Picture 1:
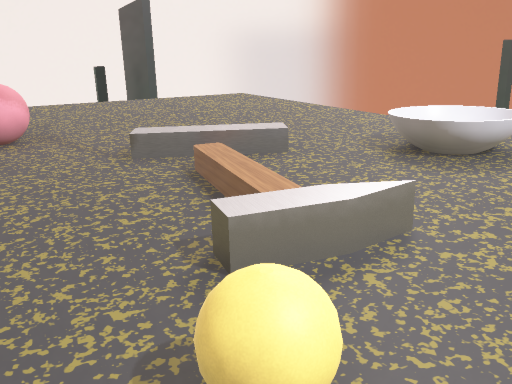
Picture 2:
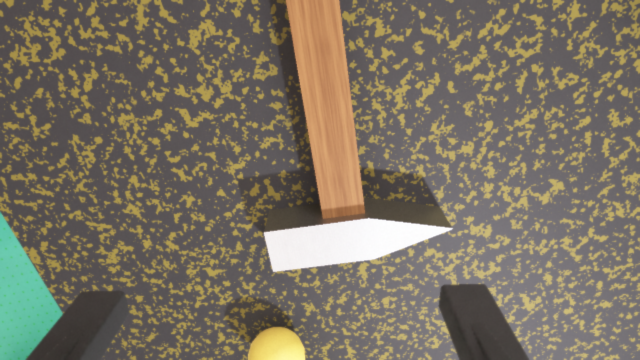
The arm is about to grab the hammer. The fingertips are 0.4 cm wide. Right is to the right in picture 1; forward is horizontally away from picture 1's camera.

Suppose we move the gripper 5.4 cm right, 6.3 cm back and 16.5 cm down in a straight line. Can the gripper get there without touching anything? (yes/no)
no
